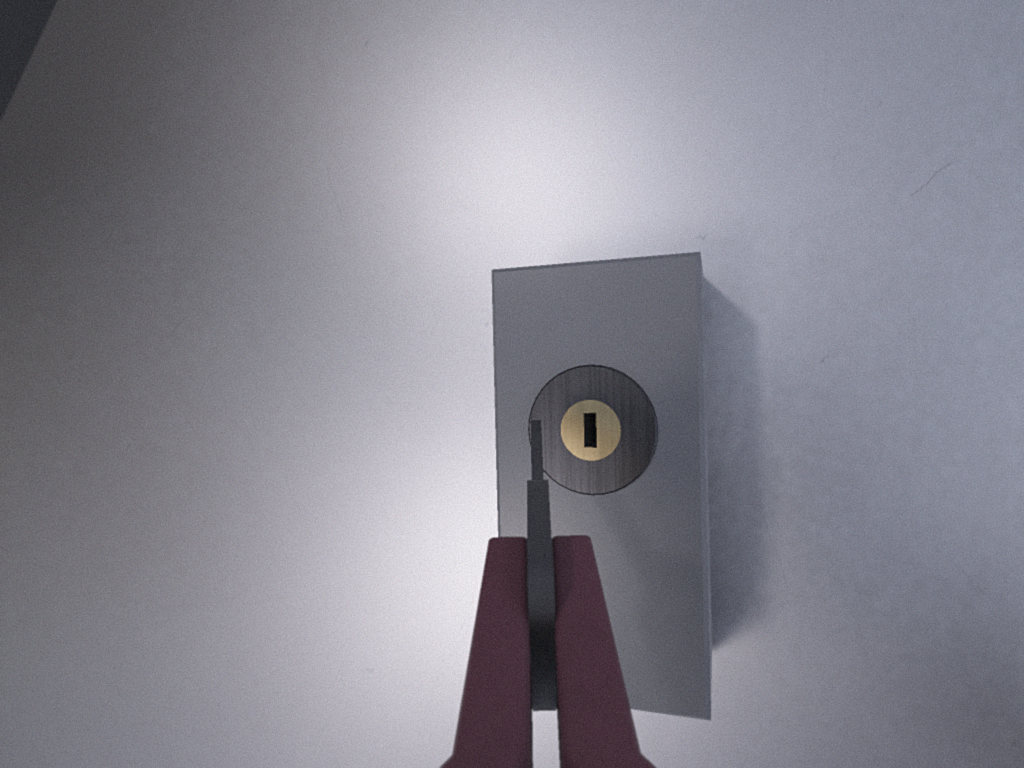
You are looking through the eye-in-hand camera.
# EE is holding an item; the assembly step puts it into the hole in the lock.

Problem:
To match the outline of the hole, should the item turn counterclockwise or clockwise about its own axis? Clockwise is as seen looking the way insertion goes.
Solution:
Counterclockwise

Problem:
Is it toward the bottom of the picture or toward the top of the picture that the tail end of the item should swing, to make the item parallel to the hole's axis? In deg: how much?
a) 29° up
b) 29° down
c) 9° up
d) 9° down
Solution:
a

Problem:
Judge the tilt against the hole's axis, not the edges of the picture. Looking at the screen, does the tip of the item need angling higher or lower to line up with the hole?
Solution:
Lower

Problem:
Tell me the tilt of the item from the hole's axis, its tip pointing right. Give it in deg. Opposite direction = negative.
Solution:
-15

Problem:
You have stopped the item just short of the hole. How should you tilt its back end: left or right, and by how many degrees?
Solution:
Left, 15°

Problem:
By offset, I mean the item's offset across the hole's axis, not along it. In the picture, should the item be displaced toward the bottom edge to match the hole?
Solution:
Yes

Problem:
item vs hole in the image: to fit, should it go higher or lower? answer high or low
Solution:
low

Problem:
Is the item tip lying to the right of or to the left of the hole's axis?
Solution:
Left

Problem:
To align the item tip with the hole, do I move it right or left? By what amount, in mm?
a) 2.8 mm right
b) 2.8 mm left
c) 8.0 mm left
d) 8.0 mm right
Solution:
d
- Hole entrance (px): (590, 430)
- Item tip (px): (535, 424)
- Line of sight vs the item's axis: 34°

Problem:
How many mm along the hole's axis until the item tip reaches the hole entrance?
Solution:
Hard to tell from nearly end-on: about 3 to 17 mm. A side view would settle it.
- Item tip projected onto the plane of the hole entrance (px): (552, 419)
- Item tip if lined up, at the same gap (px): (577, 435)
